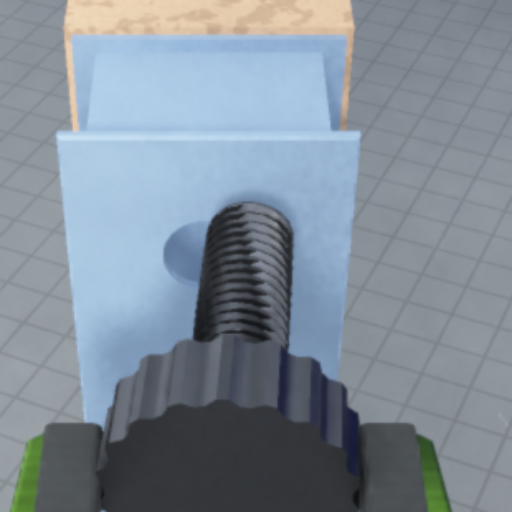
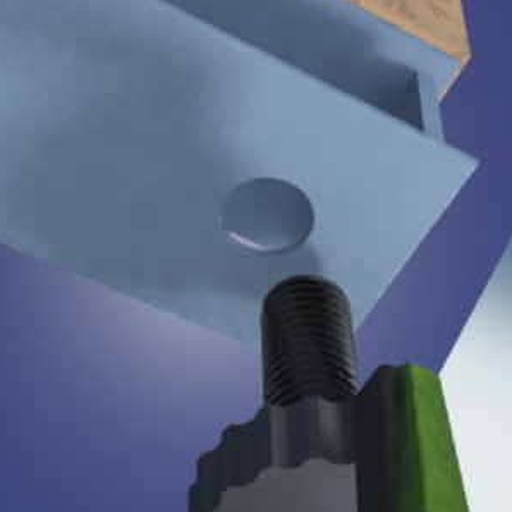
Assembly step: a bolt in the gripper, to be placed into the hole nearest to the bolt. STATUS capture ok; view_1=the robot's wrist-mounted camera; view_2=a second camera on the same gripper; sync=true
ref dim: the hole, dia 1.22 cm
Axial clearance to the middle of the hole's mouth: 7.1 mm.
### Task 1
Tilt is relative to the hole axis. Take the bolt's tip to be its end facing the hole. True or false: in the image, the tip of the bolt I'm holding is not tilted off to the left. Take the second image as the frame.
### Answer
False
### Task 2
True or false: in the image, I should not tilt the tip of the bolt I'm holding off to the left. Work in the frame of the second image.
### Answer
True
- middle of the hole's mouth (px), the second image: x=267, y=218
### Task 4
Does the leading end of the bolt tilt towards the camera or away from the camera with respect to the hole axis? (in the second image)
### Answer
away
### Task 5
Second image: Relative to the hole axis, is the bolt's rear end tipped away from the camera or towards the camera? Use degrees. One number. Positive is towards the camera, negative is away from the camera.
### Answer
4
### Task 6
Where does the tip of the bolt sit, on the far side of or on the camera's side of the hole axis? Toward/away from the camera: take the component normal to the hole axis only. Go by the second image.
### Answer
far side
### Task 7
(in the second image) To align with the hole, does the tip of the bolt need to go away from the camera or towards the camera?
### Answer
towards
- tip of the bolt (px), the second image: x=305, y=310
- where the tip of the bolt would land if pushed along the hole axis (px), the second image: x=305, y=277
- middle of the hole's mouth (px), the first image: x=205, y=256
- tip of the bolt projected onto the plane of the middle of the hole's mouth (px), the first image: x=248, y=204
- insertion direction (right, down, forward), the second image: [0.00, -0.71, 0.70]
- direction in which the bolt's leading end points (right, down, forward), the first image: [0.07, -0.71, 0.70]
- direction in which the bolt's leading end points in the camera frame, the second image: [-0.03, -0.67, 0.75]
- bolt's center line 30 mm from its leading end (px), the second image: x=316, y=460
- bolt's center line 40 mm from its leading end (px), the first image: x=230, y=453
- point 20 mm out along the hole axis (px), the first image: x=205, y=350
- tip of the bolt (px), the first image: x=249, y=235
